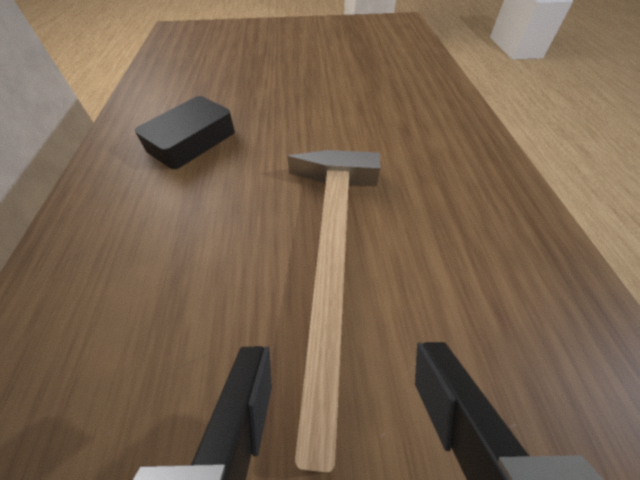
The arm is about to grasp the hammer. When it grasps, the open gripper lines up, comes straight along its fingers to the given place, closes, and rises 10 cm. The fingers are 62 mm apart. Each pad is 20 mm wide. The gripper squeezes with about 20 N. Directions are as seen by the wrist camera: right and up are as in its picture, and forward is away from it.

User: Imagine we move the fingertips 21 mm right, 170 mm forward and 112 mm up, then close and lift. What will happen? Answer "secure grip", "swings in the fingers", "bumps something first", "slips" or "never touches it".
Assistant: secure grip
